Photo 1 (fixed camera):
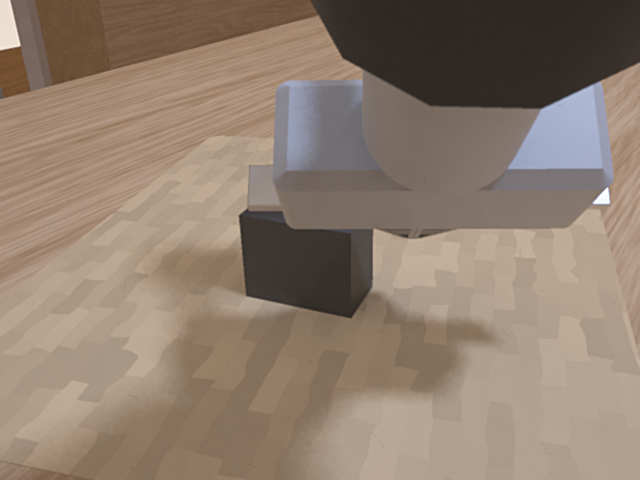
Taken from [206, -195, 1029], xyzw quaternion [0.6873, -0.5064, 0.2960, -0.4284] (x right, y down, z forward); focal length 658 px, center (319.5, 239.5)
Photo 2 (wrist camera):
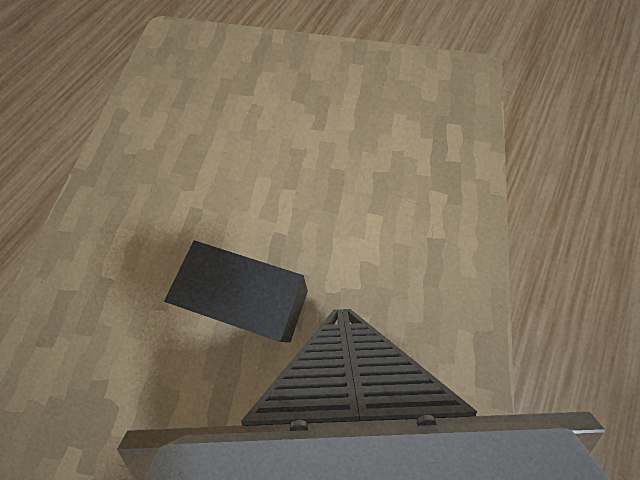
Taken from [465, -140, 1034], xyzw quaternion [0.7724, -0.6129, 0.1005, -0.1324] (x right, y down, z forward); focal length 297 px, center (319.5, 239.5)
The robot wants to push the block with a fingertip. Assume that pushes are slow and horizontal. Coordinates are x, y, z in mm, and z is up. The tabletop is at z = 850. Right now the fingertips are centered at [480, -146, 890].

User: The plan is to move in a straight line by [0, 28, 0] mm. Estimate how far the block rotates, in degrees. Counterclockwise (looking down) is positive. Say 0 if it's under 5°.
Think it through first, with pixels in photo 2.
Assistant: The push goes from [342, 313] to [285, 300].
In photo 2, it goes mostly left.
The center of mass is at [246, 295]. Projected to the push's height, it's at [238, 290].
The push's line passes through the center of mass.
Pushing left, through the center of mass, slides it with almost no turn.
Answer: 0

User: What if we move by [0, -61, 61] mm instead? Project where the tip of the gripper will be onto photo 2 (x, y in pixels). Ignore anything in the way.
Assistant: [583, 345]
